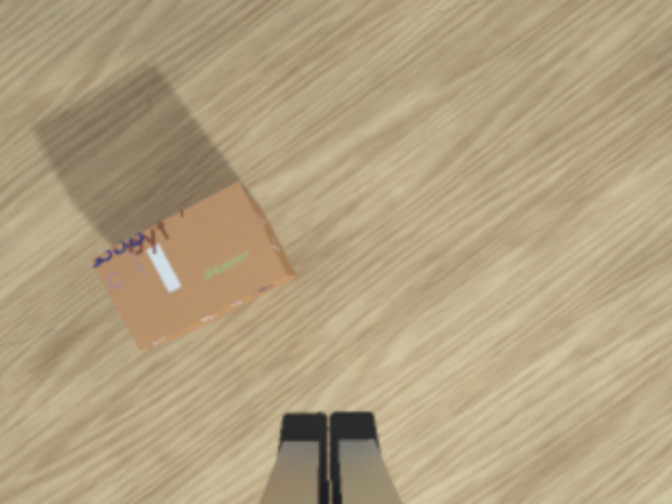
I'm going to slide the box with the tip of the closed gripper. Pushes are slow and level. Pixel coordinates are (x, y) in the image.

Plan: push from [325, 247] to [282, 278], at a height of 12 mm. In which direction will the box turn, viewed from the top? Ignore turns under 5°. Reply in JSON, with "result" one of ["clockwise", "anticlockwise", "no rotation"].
{"result": "clockwise"}
